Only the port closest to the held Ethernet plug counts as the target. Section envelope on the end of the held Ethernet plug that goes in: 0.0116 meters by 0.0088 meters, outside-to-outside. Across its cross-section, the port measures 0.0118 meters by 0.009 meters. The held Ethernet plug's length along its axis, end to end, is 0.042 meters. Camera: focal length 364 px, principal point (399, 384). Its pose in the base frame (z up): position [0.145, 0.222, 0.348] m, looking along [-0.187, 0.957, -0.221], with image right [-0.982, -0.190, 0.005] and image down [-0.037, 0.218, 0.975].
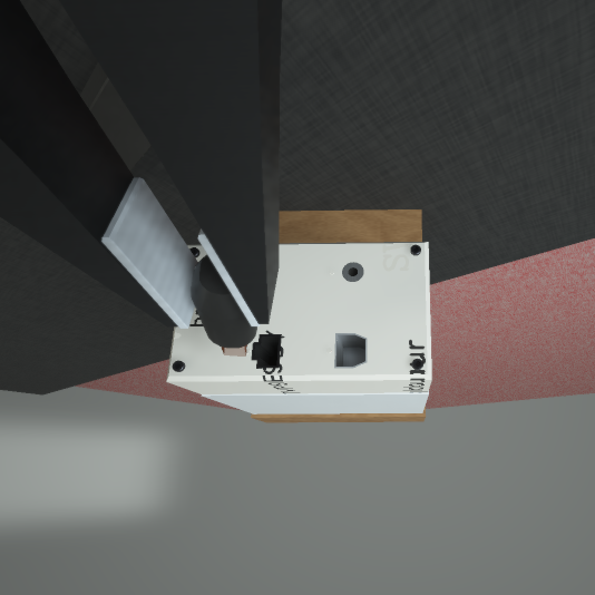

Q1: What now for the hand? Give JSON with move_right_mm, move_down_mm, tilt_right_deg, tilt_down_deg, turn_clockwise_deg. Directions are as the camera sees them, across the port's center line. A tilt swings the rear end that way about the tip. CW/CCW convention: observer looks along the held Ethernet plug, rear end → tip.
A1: {"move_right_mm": 2.9, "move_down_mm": -2.8, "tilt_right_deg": -20, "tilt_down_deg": 2, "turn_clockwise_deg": 1}
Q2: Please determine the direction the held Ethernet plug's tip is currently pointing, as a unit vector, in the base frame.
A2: [0.14, 0.99, 0.04]
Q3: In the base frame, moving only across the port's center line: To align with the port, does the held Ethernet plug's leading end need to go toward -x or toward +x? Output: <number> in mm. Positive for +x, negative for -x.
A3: -2.8
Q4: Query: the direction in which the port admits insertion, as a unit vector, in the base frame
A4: [-0.20, 0.98, 0.00]
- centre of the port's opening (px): (269, 351)
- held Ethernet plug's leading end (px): (236, 339)
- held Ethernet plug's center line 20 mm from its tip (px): (230, 313)
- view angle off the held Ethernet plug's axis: 21°
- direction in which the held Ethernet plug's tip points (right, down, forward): [-0.33, 0.25, 0.91]
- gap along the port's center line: 20.8 mm
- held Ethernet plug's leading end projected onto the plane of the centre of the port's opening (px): (261, 358)
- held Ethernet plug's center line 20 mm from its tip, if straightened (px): (204, 314)
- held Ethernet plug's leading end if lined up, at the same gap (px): (246, 331)
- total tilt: 20°
